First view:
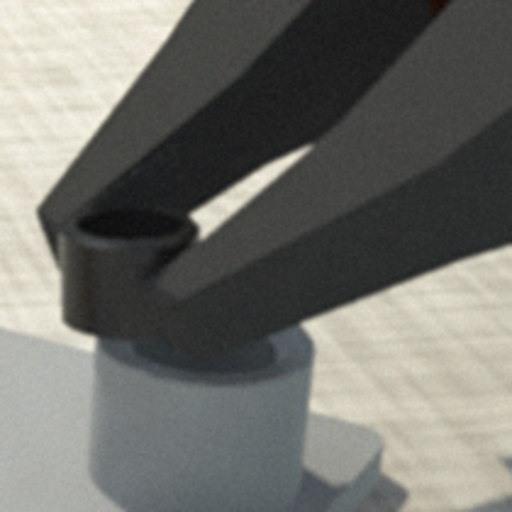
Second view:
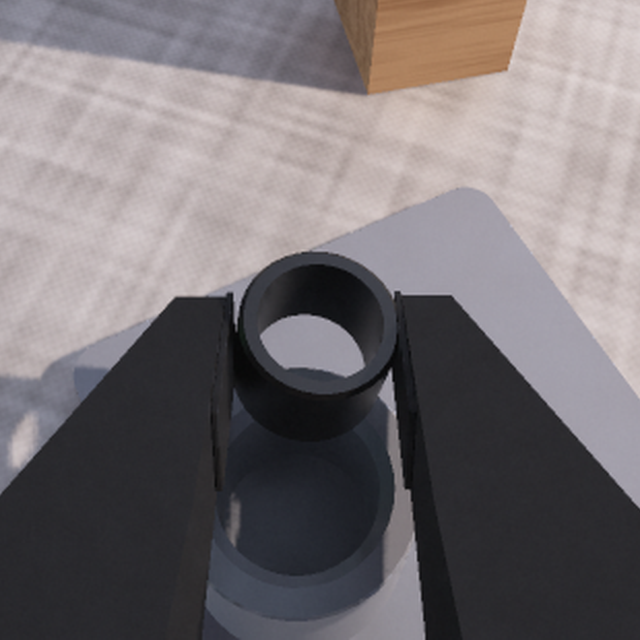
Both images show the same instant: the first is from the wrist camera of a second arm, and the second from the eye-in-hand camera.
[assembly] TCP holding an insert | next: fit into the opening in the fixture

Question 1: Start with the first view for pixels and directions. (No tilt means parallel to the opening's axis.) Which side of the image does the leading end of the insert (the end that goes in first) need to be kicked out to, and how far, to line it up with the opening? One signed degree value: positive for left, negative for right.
4°
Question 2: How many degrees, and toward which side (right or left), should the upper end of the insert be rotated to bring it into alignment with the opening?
4° to the right
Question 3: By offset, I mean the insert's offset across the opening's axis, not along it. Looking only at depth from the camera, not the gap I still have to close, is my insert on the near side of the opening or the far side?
It's on the near side.
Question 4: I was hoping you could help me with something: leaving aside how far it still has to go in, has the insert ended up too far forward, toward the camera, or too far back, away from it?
forward
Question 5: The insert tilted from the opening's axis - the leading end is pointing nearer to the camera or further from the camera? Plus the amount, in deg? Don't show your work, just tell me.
nearer, 4°
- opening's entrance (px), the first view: [204, 337]
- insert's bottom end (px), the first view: [130, 316]
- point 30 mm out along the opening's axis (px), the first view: [219, 167]
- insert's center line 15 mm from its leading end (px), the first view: [130, 228]
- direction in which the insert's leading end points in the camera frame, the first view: [0.04, 0.94, 0.33]
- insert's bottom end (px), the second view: [307, 367]
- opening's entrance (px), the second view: [298, 483]
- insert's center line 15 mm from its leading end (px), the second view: [320, 322]
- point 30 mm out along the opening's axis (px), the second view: [301, 403]
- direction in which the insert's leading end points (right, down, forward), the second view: [-0.14, 0.59, 0.79]
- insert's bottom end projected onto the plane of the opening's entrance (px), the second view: [306, 385]
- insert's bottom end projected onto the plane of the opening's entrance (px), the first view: [127, 353]
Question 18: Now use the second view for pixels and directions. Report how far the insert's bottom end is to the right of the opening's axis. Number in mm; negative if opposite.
1
